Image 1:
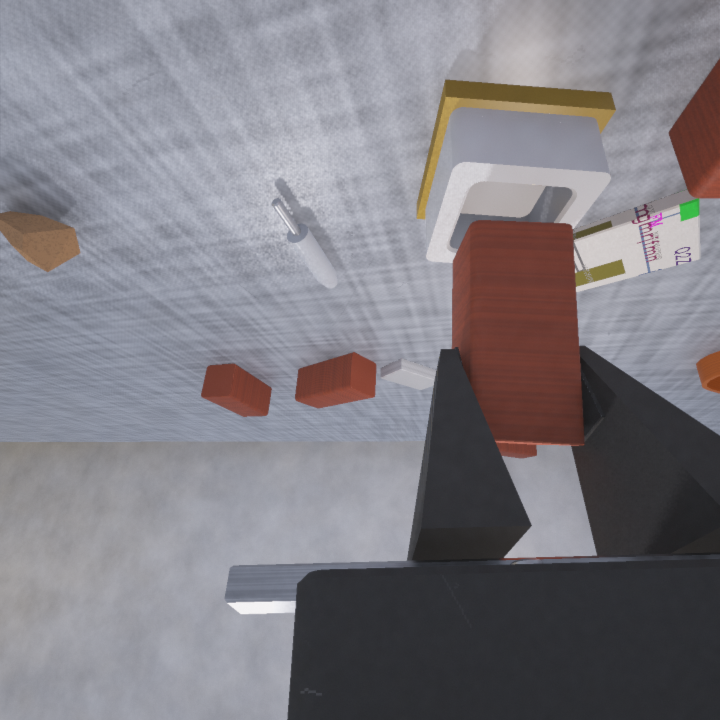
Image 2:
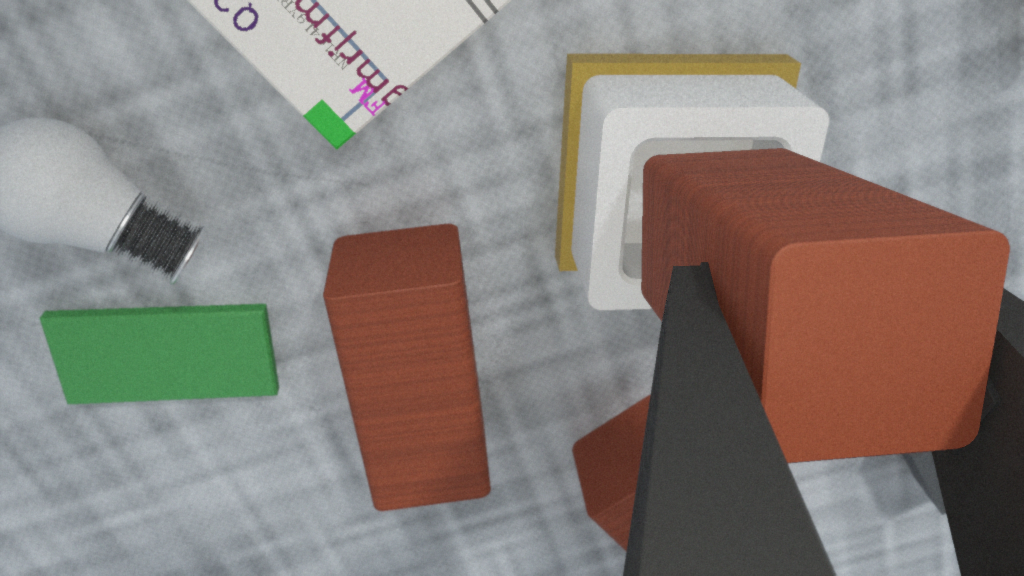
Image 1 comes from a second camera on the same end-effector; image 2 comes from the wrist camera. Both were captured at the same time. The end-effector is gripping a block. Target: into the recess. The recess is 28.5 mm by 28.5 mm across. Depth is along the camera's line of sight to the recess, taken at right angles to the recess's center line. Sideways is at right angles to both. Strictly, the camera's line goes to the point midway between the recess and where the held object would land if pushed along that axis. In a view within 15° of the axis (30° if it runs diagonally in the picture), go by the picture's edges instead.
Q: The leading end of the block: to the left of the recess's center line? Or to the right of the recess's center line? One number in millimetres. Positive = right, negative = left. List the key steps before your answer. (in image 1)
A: Tip at [506, 245], recess at [505, 223]
Gap along the axis ≈ 7.3 mm
Pushed straight in, it lands at [504, 226]
Its miss has a component of 1.3 px left
Scale that way ≈ 3.58 px/mm
Offset = 1.3 / 3.58 = 0.4 mm
Answer: -0.4

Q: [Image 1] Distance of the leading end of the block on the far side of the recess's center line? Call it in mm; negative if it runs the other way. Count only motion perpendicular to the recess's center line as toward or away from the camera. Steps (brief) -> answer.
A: Image 1: tip at [506, 245], recess at [505, 223]
Image 2: tip at [715, 226], recess at [703, 214]
Let g be the gap along the axis, d the offset away from image 1's camera, and s the offset to the right in image 1
s ≈ -0.4 mm
In image 1 it looks 6.1 mm out along the axis: 0.77 g + 0.64 d = 6.1
In image 2 it looks 3.1 mm out along the axis: 0.52 g - 0.83 d - 0.21 s = 3.1
Solving: g = 7.2 mm, d = 0.9 mm
Answer: 0.9

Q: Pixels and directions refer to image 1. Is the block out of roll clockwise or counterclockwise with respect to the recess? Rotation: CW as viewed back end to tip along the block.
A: Counterclockwise

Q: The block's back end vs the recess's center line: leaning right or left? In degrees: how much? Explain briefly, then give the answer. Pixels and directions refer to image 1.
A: Tip at [506, 245]
50 mm back along its center line: [509, 415]
If it were straight, that would be at [523, 408]
The difference has a component of 14.9 px left
At about 4.11 px/mm, that's 14.9 / 4.11 = 3.6 mm
Its back end leans asin(3.6 / 50) = 4° that way, so its tip points right
Answer: 4 degrees left

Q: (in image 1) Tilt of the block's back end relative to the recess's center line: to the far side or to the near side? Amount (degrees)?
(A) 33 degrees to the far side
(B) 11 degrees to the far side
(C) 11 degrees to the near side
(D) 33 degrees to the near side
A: B

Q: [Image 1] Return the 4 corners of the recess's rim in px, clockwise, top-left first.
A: [472, 182], [577, 190], [532, 256], [447, 250]

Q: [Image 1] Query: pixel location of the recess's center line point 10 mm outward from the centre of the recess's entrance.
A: [508, 251]

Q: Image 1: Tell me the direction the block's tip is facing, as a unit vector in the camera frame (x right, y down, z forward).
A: [0.05, -0.98, 0.20]

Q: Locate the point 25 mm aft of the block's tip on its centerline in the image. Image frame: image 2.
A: [770, 268]

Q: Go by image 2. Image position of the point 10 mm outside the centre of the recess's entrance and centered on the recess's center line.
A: [719, 238]

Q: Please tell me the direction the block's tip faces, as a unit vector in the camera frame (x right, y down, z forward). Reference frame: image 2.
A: [-0.09, -0.32, 0.94]

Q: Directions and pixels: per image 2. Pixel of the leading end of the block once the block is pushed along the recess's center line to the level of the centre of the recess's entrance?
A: [703, 209]

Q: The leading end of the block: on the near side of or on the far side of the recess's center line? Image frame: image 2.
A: Near side

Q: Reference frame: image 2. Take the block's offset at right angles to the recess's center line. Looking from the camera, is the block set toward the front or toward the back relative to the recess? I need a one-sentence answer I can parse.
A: It is set toward the front.
